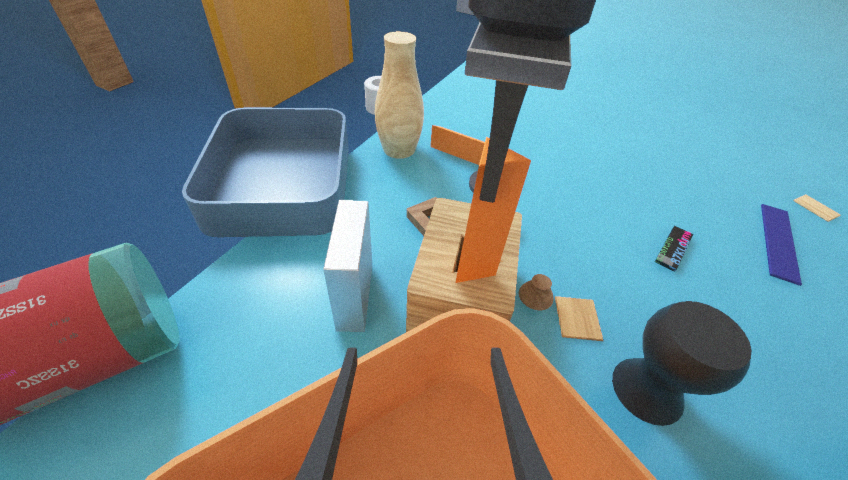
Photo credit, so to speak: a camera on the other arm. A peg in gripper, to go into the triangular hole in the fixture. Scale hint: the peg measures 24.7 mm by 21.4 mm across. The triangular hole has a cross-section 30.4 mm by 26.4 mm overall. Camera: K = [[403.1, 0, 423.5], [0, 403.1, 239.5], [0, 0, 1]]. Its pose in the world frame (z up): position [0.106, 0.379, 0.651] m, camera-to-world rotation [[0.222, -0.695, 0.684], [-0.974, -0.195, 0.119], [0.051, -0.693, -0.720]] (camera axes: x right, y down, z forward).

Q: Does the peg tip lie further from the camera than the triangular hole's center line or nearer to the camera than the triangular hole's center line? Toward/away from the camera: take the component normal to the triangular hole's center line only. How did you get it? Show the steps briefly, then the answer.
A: Tip at [471, 270], triangular hole at [472, 255]
Gap along the axis ≈ 0.4 mm
Pushed straight in, it lands at [470, 270]
Its miss has a component of 15.2 px nearer to the camera
Scale that way ≈ 1.27 px/mm
Offset = 15.2 / 1.27 = 12.0 mm
So: Nearer
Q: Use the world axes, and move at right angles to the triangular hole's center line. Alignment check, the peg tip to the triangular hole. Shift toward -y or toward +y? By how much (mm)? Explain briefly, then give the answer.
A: Move to the right ≈ -0.9 mm, along [-0.01, -1.00, 0.00]
Move further from the camera ≈ 11.9 mm, along [1.00, -0.01, 0.00]
y: -0.9 × -1.0 + 11.9 × -0.01 = 0.8 mm
So: 0.8 mm +y
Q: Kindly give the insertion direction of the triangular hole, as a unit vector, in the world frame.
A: [0.00, 0.00, -1.00]
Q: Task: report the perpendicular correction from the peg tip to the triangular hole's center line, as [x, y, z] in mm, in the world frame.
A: [11.9, 0.7, 0.0]
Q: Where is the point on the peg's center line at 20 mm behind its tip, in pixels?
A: [476, 246]
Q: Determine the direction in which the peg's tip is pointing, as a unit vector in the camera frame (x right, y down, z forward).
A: [-0.07, 0.70, 0.71]
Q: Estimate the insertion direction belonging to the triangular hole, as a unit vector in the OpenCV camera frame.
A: [-0.05, 0.69, 0.72]
